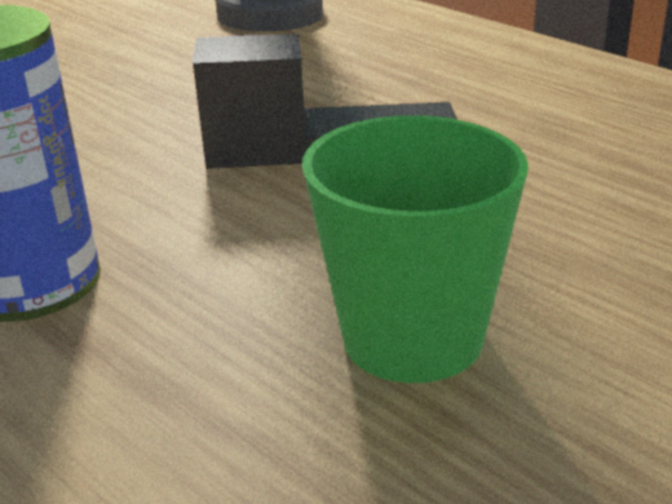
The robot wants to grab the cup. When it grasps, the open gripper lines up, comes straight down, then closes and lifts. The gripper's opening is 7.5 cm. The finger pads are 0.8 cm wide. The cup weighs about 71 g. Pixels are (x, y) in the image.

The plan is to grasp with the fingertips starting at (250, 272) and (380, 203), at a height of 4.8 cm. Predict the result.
A finger hits the cup on the way in.
